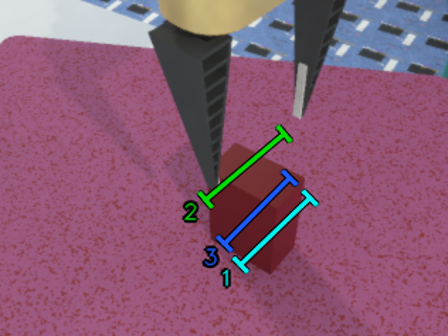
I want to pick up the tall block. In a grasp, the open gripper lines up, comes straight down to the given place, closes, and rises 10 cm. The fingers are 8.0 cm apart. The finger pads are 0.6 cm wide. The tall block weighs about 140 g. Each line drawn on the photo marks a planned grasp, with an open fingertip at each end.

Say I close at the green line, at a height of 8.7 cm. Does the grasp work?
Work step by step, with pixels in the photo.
Open fingertips: (205, 199) and (284, 133)
Way in: clear.
Between the pads: nothing. They close 0.8 cm short of it.
Answer: No.
